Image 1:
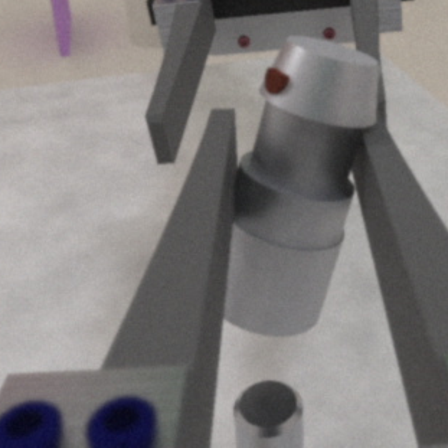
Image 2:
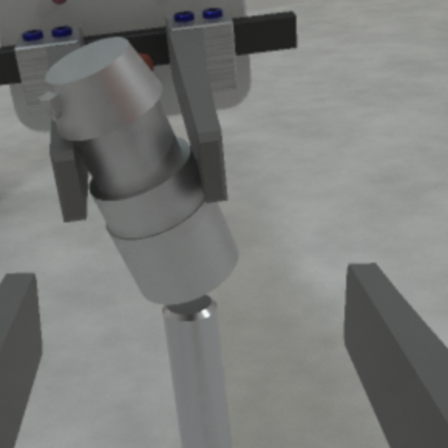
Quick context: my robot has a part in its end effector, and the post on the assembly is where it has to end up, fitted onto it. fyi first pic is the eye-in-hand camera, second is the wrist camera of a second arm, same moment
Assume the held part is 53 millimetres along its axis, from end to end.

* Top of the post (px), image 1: (268, 403)
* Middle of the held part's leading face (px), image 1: (262, 299)
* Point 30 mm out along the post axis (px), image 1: (261, 280)
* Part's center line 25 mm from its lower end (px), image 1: (293, 189)
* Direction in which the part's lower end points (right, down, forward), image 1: [-0.26, 0.93, 0.25]
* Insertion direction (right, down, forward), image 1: [0.01, 0.91, 0.41]
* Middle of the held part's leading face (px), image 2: (189, 268)
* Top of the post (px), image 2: (189, 303)
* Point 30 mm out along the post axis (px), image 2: (175, 190)
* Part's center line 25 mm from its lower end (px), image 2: (145, 180)
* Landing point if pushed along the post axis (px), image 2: (196, 327)
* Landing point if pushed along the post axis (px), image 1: (265, 357)
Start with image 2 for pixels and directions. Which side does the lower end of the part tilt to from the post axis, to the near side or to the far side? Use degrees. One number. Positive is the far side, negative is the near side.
9
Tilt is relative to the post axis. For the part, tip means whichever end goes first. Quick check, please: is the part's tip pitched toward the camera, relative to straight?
No
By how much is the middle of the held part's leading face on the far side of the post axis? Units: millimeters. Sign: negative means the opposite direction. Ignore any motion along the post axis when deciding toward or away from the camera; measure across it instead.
-12.1
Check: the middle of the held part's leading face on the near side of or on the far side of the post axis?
Near side
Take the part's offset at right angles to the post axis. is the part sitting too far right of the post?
yes
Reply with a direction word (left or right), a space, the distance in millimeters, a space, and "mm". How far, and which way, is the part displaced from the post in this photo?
right 1.0 mm
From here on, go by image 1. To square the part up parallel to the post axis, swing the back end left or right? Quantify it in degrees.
Left, 17°
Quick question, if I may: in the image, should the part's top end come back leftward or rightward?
It should come back 17° leftward.
